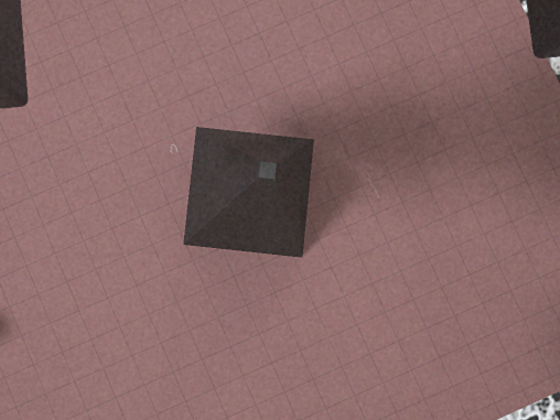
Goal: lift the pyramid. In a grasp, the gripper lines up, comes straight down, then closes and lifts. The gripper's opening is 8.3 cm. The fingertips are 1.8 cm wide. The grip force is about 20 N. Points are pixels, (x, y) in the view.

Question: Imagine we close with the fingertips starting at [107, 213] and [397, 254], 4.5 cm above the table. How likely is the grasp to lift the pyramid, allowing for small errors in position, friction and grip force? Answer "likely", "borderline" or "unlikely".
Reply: borderline
